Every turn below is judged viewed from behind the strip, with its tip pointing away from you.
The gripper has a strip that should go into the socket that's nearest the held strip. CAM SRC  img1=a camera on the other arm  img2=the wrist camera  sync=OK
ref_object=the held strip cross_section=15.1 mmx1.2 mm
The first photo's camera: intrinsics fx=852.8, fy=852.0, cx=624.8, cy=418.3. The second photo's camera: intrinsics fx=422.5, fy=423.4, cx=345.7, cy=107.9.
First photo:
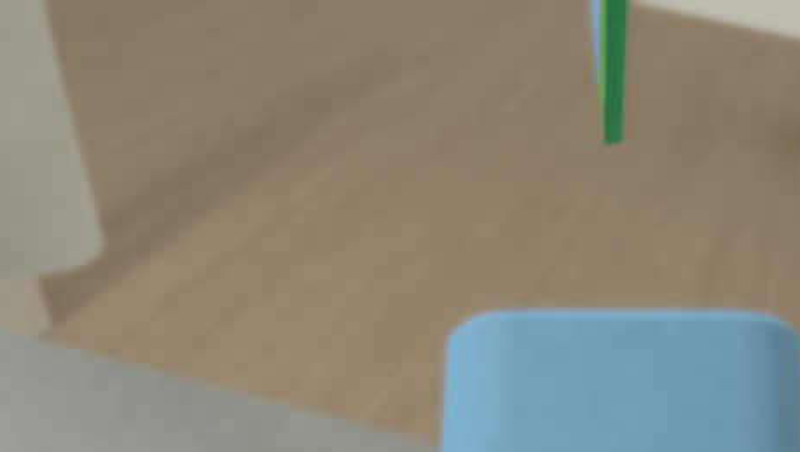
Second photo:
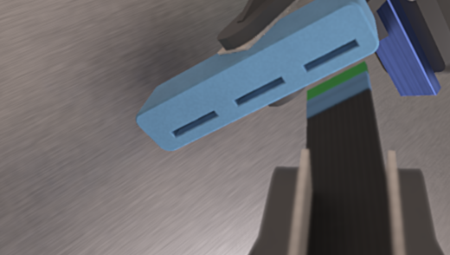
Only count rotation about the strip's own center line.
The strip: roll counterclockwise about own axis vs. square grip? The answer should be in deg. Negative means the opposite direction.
+30.3
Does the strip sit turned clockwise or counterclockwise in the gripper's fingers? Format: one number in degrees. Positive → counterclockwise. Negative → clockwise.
+30.3
